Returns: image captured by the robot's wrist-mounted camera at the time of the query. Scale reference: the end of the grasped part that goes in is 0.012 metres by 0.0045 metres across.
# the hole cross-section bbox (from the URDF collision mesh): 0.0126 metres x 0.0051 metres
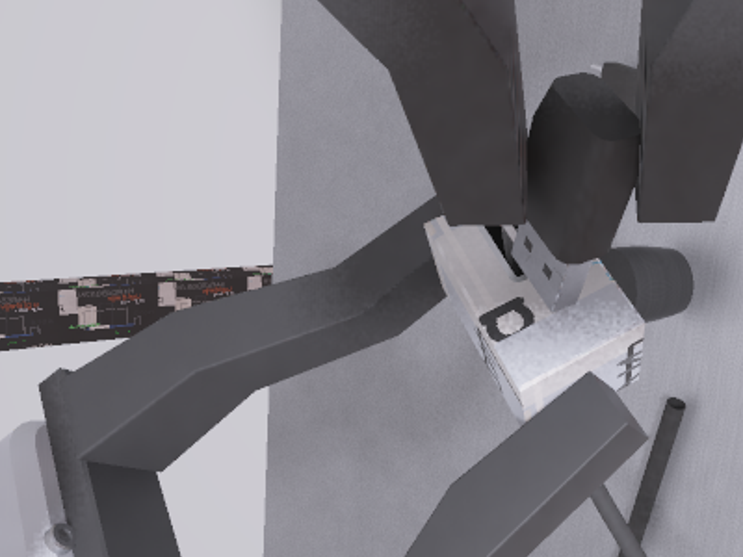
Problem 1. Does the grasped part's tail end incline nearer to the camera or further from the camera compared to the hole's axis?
further

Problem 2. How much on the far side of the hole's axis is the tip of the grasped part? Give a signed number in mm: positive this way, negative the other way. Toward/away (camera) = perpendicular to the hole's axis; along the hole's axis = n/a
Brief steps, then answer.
Leading end at [543, 278], hole at [512, 241]
Gap along the axis ≈ 2.1 mm
Pushed straight in, it lands at [543, 286]
Its miss has a component of 48.6 px nearer to the camera
Scale that way ≈ 5.51 px/mm
Offset = 48.6 / 5.51 = 8.8 mm
Answer: -8.8

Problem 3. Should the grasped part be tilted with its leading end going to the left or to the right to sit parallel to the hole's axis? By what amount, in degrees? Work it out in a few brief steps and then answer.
Leading end at [543, 278]
30 mm back along its center line: [592, 121]
If it were straight, that would be at [530, 141]
The difference has a component of 65.9 px to the right
At about 8.48 px/mm, that's 65.9 / 8.48 = 7.8 mm
Its tail end leans asin(7.8 / 30) = 15° that way, so its leading end points to the left
Answer: right, 15 degrees

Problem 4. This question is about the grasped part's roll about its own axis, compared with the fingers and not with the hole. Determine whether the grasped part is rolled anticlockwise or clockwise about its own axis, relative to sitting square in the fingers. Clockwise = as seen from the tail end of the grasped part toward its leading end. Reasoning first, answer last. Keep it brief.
Across its leading end, its midline runs from [530, 283] to [555, 274]
Square in the fingers, that would run from [528, 276] to [558, 280]
So it's rolled about 33° anticlockwise
Answer: anticlockwise

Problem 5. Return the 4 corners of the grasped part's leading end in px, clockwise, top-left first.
[510, 253], [535, 245], [577, 304], [551, 314]

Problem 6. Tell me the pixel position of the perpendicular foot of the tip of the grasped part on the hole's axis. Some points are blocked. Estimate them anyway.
[511, 233]

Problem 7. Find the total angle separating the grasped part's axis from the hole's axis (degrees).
16 degrees
